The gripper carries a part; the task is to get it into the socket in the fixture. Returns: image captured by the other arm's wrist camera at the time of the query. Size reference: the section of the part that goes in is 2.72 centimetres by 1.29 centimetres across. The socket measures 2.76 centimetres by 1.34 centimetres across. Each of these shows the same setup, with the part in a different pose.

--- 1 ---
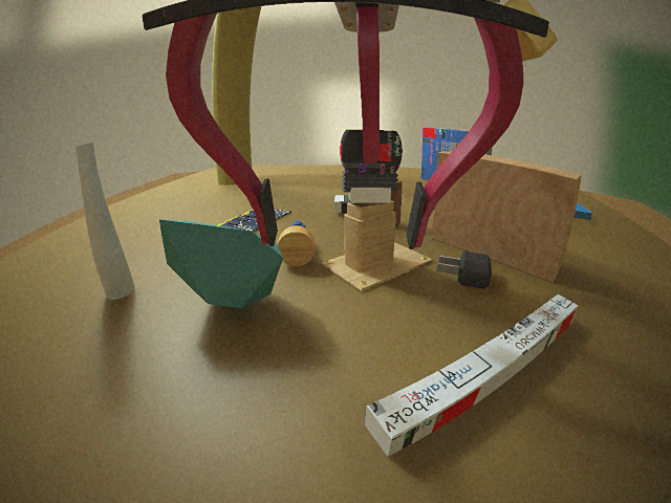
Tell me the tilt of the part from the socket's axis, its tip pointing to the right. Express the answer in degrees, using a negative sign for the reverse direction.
-1
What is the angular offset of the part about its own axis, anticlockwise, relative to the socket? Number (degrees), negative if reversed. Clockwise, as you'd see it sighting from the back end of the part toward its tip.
-30
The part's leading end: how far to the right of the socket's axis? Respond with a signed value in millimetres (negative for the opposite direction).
-1
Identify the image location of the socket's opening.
[370, 202]

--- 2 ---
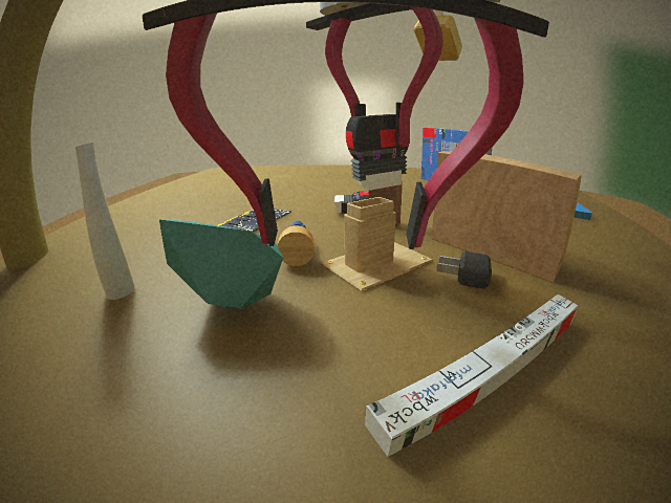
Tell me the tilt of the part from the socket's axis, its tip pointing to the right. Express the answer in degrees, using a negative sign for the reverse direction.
4
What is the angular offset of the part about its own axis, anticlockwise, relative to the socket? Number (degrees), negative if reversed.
-15
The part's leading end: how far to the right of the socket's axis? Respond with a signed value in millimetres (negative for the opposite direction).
7
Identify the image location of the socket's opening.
[370, 202]

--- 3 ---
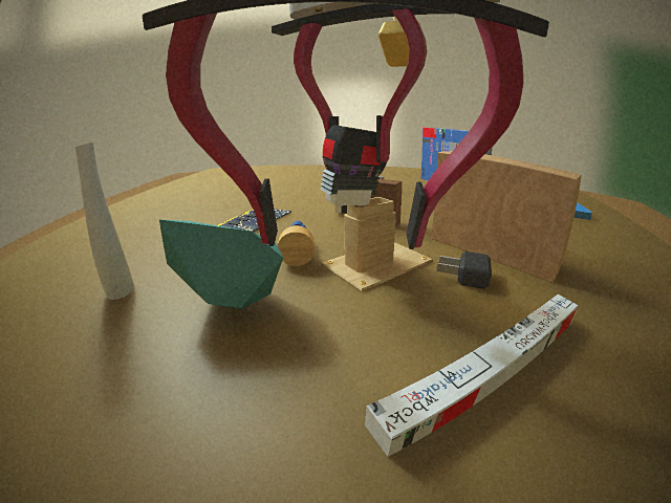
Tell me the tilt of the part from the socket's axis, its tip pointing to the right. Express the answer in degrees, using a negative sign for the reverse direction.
-11
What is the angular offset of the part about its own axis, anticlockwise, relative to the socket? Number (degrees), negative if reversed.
-2
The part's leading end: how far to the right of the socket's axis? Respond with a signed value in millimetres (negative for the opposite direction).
-16
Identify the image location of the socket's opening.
[370, 202]

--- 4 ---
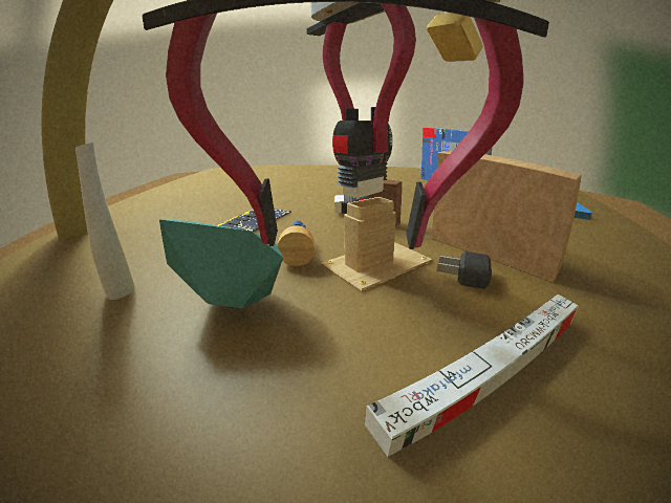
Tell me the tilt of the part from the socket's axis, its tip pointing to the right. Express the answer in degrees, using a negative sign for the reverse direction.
0
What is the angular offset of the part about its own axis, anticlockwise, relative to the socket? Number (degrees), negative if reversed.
11
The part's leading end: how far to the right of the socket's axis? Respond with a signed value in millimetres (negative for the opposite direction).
-5
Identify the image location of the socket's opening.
[370, 202]
